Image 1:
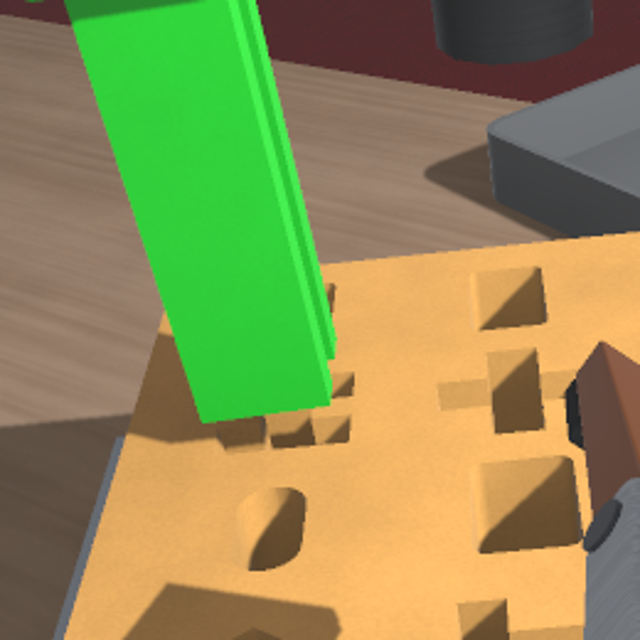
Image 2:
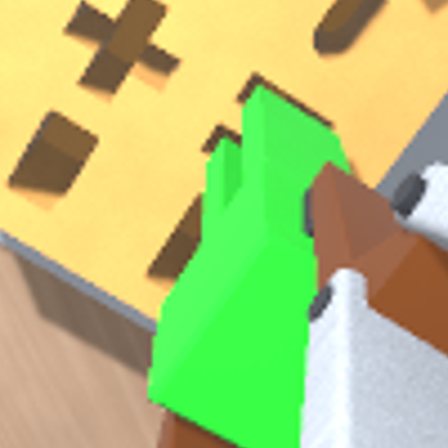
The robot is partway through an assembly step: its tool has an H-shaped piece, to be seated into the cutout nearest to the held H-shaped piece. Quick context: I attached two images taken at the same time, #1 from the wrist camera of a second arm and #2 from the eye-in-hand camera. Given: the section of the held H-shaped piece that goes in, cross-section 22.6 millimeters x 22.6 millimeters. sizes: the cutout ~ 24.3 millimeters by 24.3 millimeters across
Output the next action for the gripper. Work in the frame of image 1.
Tilt the H-shaped piece's back end 3 deg to the right, pivoting on its tip. Move the H-shaped piece 1.3 mm to the right. Then guide it straight in.
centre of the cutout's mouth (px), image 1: (286, 412)
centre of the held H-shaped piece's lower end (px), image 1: (271, 379)
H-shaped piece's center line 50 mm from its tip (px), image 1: (195, 108)
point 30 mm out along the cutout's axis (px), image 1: (253, 261)
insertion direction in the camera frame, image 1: [0.10, 0.77, 0.63]
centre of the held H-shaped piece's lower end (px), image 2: (272, 148)
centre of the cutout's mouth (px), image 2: (268, 137)
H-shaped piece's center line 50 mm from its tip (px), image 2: (281, 227)
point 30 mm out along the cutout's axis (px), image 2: (265, 177)
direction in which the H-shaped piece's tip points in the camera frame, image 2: [-0.03, -0.45, 0.89]
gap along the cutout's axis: 7.2 mm
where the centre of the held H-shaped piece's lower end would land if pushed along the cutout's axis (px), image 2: (273, 139)
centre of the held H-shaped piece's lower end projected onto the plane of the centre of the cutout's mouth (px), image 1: (279, 413)
